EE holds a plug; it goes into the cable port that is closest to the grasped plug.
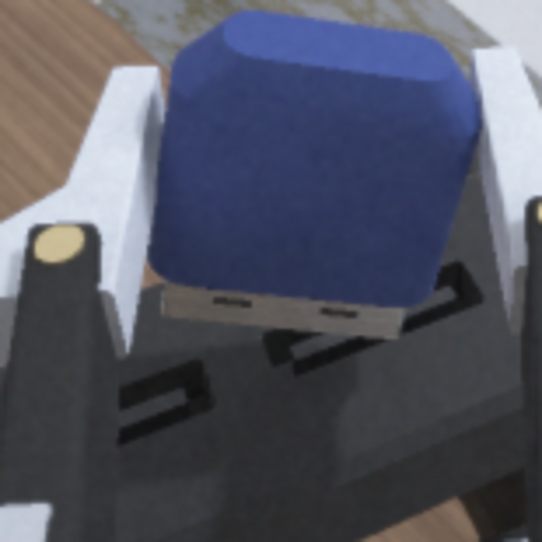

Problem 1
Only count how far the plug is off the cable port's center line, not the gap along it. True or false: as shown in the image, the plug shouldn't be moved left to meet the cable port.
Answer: True
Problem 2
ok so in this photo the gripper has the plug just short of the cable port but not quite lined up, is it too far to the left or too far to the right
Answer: too far to the left
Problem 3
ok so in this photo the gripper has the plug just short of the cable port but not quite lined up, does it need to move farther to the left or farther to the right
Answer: farther to the right
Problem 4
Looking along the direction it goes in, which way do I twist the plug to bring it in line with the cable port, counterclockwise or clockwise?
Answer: Twist it 21° counterclockwise.
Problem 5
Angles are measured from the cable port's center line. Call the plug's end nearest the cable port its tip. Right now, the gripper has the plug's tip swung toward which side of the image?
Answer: Left
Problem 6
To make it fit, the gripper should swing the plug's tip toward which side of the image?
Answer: Right
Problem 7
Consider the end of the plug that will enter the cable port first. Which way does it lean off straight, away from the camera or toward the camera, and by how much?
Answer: Toward the camera, 4°
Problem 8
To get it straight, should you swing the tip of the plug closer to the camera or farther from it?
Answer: farther
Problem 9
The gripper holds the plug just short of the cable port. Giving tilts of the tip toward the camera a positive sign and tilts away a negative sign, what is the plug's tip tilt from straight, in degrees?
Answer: +4°
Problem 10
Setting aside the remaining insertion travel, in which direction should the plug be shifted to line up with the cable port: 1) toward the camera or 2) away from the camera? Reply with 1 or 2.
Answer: 2
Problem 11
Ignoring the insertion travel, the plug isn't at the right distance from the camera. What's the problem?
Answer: It's too close to the camera.
